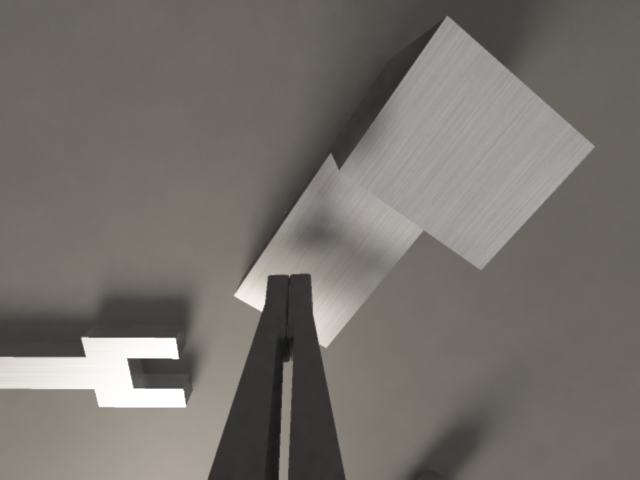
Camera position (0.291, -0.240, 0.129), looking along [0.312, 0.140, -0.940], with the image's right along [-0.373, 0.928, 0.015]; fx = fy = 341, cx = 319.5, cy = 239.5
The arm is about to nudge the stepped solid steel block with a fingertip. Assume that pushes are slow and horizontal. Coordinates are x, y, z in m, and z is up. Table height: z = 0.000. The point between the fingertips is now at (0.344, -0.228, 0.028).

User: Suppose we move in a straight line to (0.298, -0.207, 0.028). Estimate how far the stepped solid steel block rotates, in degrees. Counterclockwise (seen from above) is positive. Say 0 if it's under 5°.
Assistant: 0

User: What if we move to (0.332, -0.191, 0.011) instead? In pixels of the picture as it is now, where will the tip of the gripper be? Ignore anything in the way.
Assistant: (395, 272)

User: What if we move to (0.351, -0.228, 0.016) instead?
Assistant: (286, 288)
